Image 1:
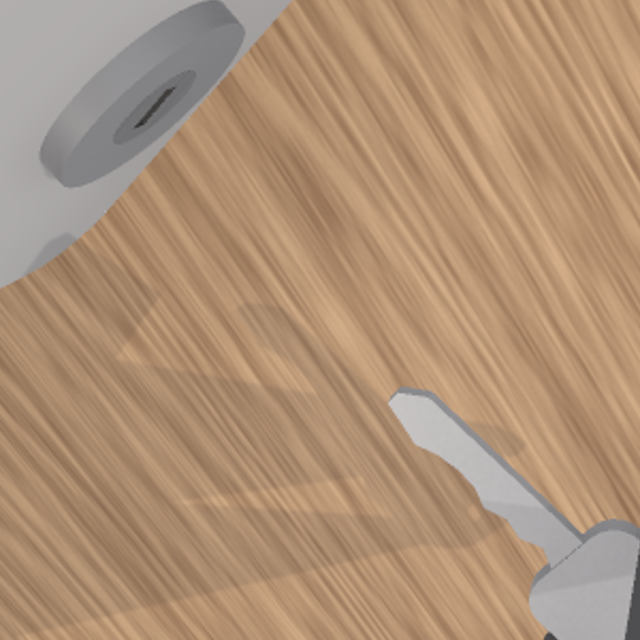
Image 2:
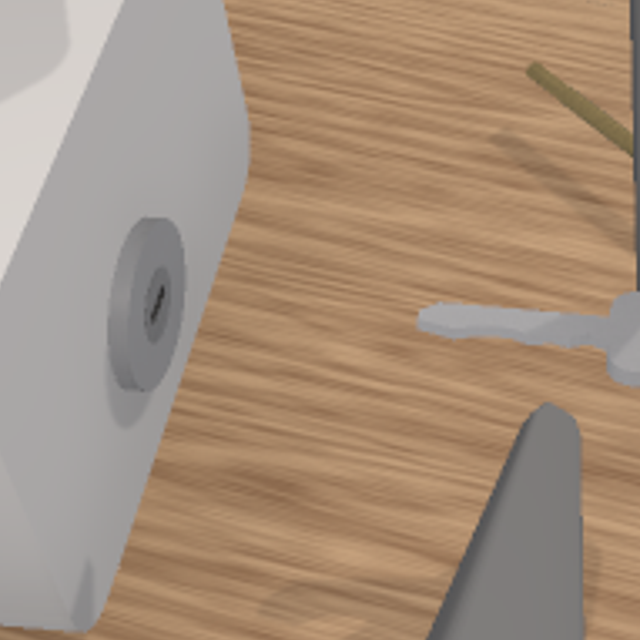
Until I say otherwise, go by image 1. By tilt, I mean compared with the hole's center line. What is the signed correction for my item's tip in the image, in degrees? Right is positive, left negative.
5°

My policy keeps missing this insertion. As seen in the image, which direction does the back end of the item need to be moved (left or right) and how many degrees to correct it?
Left, 5 degrees

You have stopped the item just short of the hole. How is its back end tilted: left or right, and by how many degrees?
Right, 5°

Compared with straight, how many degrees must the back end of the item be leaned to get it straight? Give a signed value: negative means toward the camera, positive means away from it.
-2°

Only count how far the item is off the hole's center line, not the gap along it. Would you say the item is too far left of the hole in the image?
Yes

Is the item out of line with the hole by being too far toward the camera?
Yes
